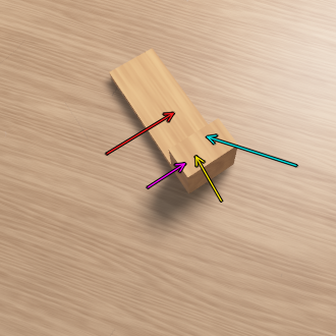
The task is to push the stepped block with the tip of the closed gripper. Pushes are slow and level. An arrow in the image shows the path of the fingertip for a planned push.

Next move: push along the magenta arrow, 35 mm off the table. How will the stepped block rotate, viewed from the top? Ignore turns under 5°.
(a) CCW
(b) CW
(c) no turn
a

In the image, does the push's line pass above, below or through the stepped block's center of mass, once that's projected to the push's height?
Below it

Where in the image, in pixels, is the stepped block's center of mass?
[183, 132]

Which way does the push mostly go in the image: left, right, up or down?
right

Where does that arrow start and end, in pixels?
From [147, 187] to [184, 163]
